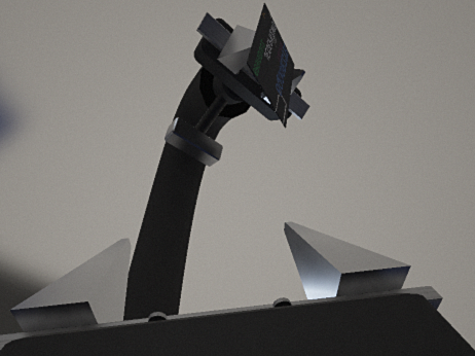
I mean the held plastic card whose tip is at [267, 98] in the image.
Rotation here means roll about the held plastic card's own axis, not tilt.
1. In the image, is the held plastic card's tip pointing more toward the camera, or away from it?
Toward
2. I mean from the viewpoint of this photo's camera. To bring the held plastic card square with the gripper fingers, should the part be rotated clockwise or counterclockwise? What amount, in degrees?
18° counterclockwise
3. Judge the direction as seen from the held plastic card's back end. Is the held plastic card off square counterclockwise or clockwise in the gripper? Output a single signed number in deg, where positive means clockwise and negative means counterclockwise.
-18
